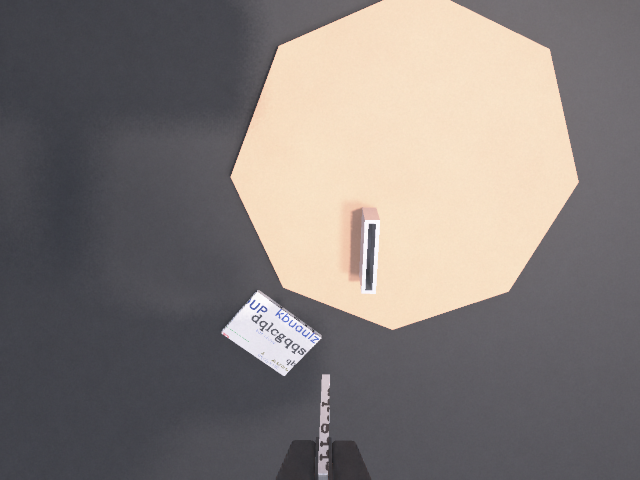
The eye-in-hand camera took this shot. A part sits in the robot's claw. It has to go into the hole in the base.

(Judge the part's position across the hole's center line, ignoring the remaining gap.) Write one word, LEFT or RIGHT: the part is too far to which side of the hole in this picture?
LEFT

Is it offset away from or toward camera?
Away

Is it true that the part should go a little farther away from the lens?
No

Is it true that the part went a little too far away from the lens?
Yes
